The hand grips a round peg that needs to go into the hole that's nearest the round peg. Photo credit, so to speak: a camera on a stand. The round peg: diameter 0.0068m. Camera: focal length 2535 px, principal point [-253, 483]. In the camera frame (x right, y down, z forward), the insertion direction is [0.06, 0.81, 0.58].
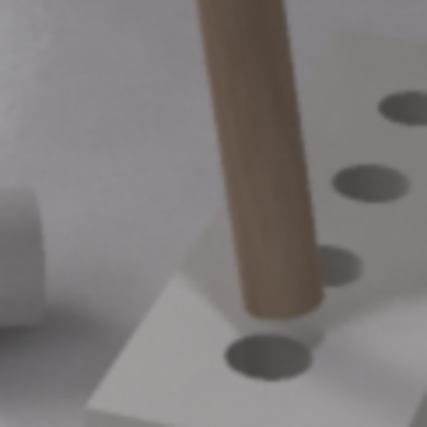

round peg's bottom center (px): [283, 300]
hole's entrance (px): [268, 357]
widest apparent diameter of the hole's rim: 88 px
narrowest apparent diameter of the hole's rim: 47 px
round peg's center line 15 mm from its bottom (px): [260, 142]
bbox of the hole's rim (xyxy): [224, 333, 312, 381]
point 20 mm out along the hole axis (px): [284, 148]
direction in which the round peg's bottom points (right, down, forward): [0.24, 0.82, 0.52]
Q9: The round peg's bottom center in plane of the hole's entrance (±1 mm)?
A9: no
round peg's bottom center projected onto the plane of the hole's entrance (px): [280, 338]
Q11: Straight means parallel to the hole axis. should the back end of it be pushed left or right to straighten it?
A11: right
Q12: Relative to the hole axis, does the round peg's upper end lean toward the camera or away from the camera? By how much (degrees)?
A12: 1.0° away
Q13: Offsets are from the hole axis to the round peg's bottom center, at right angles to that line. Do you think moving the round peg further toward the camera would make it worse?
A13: No
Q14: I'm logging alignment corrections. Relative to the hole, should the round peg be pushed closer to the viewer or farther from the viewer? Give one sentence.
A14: It should be pushed closer to the viewer.
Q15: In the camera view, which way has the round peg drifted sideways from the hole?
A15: To the right
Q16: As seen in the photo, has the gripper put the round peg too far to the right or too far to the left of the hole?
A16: It has put it too far to the right.
